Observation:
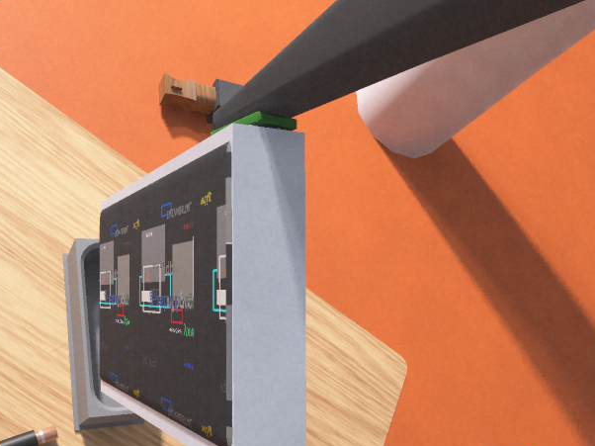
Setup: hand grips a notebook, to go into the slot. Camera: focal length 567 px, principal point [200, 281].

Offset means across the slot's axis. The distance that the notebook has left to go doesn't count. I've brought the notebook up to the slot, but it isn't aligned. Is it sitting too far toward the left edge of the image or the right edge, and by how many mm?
The left edge, 6 mm
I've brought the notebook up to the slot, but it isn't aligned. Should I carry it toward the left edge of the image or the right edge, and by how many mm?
The right edge, 6 mm
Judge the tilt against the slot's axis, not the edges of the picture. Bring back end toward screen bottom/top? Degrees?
Toward screen top, 20°
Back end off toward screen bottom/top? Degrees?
Toward screen bottom, 20°
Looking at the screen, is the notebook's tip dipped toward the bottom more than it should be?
No
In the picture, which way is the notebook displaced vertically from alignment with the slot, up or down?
Down
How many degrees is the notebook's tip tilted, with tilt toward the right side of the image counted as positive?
-4°
